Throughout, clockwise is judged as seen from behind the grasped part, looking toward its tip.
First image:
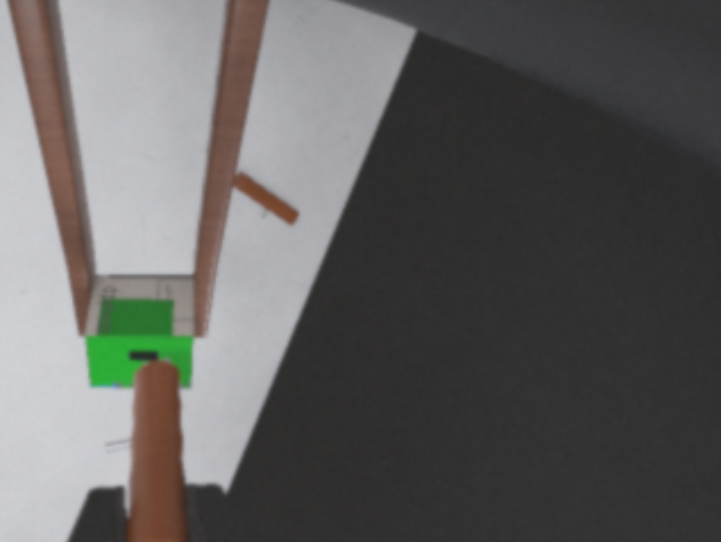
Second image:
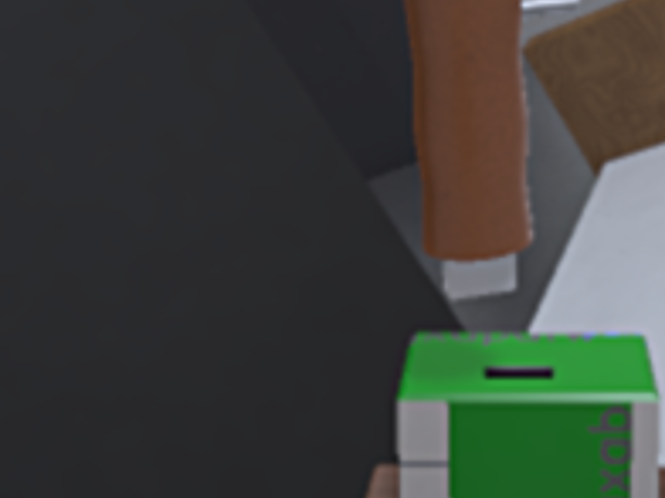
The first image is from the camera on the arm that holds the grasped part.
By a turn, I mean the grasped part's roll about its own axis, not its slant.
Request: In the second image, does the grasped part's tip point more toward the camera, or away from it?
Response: away

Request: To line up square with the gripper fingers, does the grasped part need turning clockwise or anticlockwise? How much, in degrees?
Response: 14 degrees clockwise

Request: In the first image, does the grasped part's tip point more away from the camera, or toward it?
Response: away

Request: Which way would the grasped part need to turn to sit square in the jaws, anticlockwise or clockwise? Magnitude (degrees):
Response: 14 degrees clockwise
